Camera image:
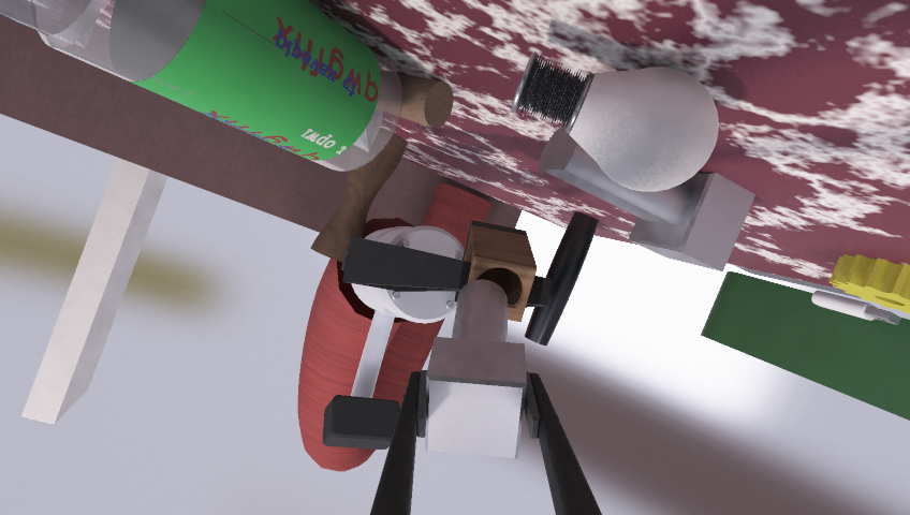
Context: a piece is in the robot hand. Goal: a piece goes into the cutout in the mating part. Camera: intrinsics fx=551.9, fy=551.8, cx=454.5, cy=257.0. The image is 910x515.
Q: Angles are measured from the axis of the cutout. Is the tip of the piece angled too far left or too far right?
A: Too far right
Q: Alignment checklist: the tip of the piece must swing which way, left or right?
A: left
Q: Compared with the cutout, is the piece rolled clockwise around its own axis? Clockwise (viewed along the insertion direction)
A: No
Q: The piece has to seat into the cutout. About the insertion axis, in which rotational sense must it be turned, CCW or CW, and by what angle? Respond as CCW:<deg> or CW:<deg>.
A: CW:10
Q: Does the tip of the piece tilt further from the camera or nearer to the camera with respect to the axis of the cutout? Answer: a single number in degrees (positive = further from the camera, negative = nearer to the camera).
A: 1
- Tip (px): (482, 301)
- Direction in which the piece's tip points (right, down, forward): [0.08, -0.42, 0.90]
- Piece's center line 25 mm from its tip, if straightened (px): (485, 336)
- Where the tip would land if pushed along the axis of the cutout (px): (481, 293)
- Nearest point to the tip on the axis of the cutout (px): (499, 299)
